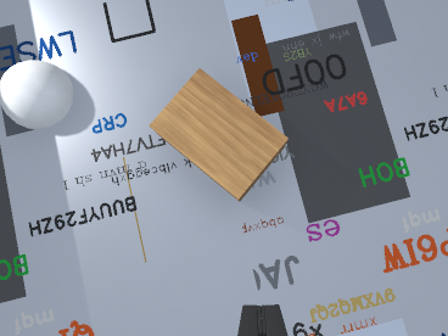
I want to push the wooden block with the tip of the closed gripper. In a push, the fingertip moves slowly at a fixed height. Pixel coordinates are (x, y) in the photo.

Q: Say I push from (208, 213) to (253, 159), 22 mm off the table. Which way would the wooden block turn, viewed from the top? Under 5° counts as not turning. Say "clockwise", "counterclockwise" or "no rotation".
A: counterclockwise
